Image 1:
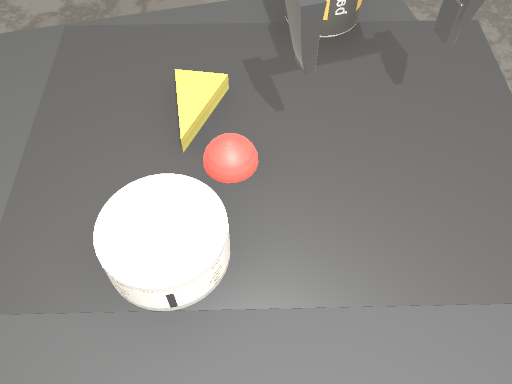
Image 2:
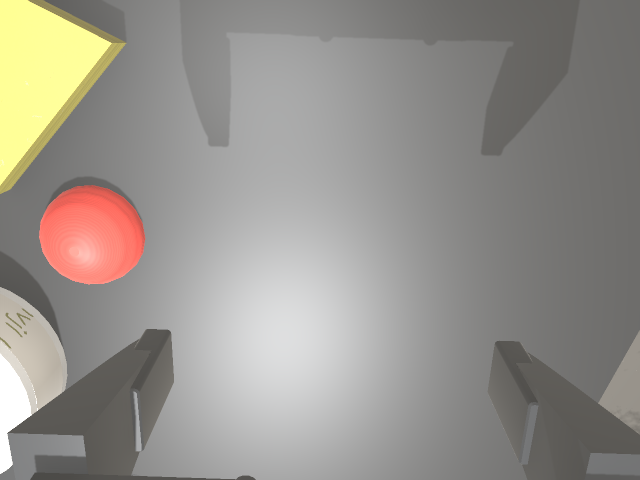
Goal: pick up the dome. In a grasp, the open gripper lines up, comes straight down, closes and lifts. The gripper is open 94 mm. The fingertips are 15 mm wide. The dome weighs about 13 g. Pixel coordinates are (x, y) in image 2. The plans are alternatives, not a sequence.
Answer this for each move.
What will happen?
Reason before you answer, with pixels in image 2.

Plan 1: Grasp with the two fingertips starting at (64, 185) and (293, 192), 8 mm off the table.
Way in: a finger hits the dome at (58, 209).
Answer: A finger hits the dome on the way in.

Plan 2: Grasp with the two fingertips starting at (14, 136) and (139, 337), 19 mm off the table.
Way in: clear.
The fingers overlap it by 3 mm from their tips.
They meet a corner or a slope.
That's too steep for friction to hold.
Answer: It slips out of the fingers as they lift.
